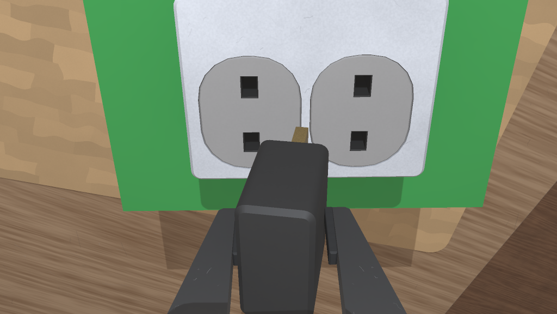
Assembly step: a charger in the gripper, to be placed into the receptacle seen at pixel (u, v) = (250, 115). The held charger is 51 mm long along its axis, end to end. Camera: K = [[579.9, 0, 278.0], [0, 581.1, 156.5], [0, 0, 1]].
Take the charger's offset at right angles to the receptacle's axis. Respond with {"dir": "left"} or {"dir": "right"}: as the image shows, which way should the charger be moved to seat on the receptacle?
{"dir": "left"}
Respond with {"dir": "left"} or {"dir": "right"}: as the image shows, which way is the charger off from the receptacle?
{"dir": "right"}
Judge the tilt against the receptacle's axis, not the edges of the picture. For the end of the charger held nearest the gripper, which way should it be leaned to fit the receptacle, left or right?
right
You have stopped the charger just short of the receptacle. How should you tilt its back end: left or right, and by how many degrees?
Right, 10°
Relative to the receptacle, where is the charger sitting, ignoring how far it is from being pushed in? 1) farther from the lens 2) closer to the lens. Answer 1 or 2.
1
